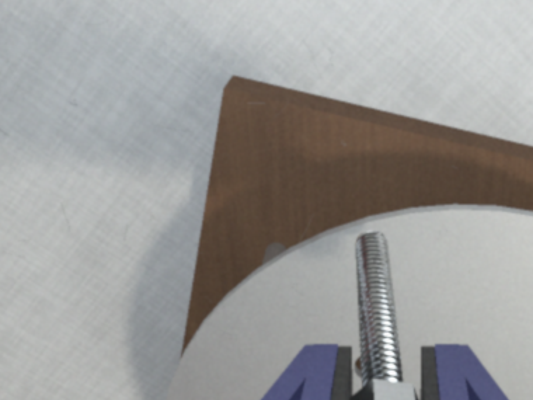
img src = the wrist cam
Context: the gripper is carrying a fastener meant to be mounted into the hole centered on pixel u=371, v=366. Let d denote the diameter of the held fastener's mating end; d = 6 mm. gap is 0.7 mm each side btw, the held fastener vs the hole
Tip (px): (371, 242)
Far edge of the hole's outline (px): (371, 380)
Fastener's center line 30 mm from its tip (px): (380, 358)
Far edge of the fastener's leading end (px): (371, 255)
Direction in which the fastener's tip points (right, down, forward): [-0.08, -0.51, 0.86]
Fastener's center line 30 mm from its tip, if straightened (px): (371, 341)
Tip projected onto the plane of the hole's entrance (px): (371, 222)
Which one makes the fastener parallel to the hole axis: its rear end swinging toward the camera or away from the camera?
Toward
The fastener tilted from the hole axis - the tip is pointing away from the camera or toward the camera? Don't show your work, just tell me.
Toward
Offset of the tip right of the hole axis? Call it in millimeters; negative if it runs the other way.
0.1
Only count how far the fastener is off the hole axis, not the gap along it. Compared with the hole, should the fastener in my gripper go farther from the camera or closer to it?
It should go farther from the camera.
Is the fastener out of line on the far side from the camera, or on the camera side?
On the camera side, 34.3 mm.
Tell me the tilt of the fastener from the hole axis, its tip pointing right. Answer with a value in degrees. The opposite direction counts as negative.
-3
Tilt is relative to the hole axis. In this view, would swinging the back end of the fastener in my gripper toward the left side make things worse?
No
